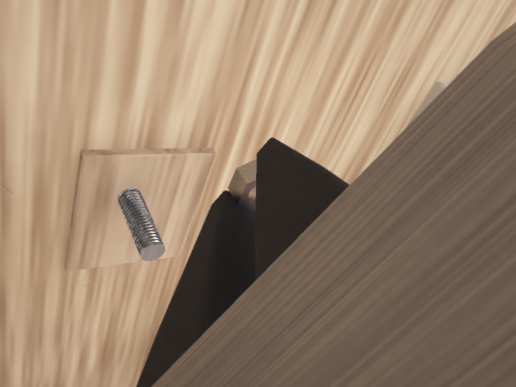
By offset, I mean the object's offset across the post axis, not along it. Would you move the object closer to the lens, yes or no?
No

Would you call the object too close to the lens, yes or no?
Yes

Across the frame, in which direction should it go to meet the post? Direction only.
left

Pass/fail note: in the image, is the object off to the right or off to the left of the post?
Off to the right

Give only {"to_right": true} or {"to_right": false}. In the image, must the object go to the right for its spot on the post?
{"to_right": false}
